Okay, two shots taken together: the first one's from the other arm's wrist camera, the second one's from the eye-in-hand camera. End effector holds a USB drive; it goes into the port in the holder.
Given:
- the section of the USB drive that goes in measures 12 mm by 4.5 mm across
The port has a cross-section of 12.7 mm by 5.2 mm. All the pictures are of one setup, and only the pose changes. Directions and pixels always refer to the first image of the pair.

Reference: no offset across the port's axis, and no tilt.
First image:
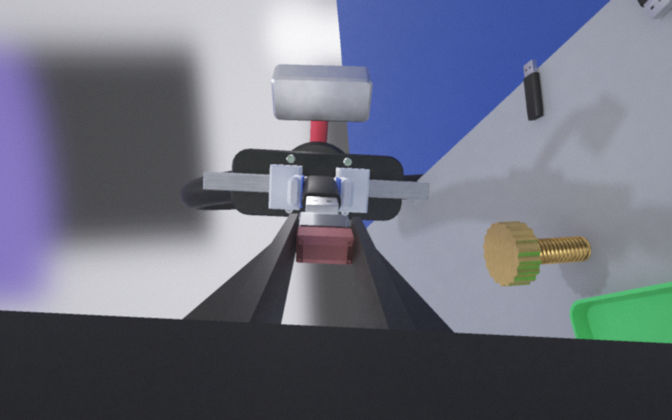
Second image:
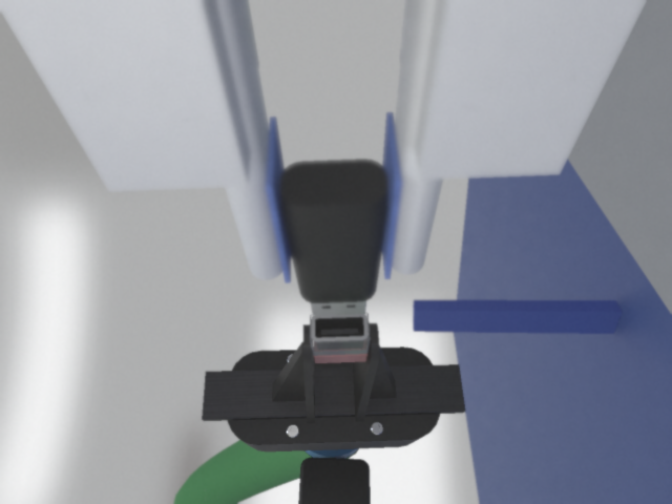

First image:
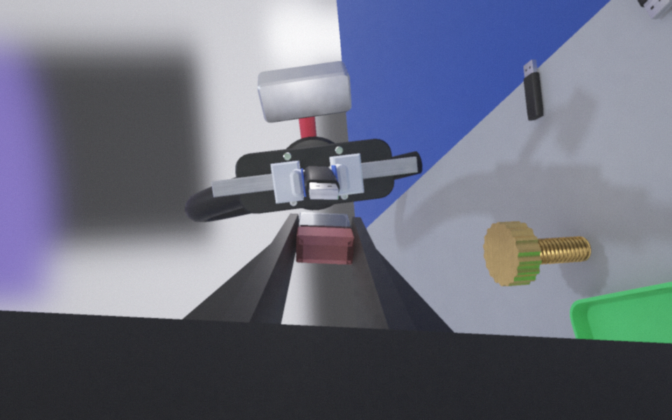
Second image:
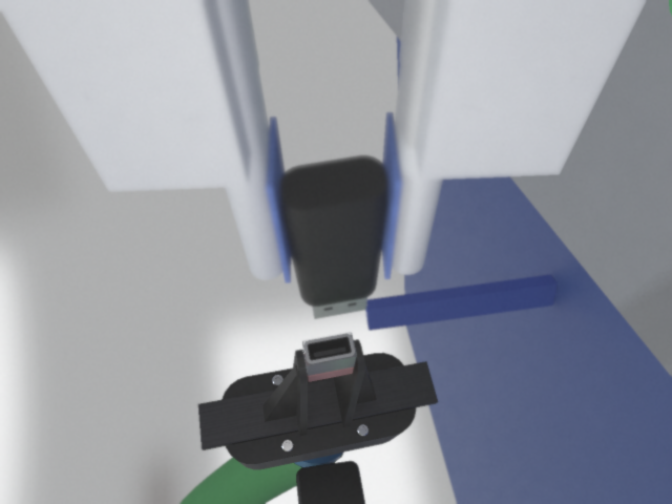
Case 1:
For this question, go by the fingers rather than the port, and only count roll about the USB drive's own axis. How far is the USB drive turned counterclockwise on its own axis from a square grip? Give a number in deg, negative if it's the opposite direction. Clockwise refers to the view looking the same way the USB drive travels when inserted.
8.6
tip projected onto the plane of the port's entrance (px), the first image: [327, 221]
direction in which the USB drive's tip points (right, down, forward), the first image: [0.10, 0.27, -0.96]
